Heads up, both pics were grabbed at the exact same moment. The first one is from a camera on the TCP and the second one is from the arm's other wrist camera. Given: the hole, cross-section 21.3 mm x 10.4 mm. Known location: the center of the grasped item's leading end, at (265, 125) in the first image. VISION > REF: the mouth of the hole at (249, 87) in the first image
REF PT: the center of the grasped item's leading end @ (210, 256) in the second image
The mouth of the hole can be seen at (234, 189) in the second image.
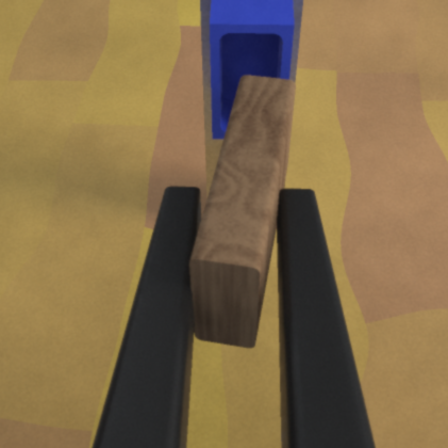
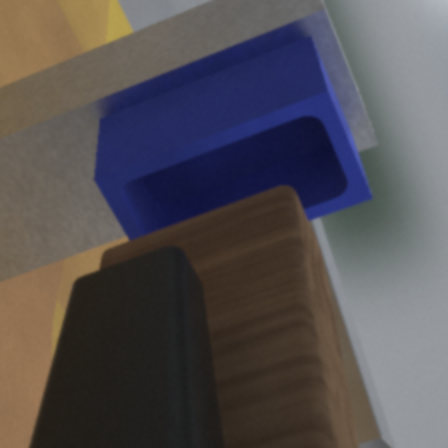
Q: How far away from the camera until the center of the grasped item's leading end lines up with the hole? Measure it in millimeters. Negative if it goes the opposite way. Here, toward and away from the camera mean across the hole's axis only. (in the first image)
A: -4.1
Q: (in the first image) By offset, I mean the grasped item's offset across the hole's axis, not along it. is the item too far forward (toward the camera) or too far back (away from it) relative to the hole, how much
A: too far back, 4.1 mm
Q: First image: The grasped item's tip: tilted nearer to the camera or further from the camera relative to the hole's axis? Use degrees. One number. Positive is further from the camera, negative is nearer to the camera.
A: +1
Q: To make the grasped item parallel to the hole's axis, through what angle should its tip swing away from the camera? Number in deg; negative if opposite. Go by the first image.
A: -1
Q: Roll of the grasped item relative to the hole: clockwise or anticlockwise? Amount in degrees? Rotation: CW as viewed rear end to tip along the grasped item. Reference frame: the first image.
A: 0°
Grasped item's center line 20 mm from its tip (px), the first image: (246, 209)
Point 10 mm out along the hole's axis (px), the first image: (249, 125)
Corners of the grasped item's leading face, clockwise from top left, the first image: (240, 74), (296, 80), (287, 170), (238, 164)
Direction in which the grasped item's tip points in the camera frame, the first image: [0.19, -0.77, 0.60]
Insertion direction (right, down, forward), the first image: [0.04, -0.79, 0.61]
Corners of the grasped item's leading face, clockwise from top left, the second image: (97, 252), (291, 181), (325, 261), (136, 326)
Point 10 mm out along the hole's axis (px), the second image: (241, 252)
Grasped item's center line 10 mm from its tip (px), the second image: (210, 314)
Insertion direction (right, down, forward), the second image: [0.00, -0.52, 0.85]
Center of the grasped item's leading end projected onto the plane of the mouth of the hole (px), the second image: (208, 223)
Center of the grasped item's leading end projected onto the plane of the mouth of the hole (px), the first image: (265, 105)
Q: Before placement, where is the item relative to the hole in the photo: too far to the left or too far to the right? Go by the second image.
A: It's too far to the left.
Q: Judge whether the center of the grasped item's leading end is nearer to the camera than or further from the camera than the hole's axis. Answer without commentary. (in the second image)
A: Further
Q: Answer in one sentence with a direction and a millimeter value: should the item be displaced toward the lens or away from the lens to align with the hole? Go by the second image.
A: It should be displaced 3.9 mm toward the lens.
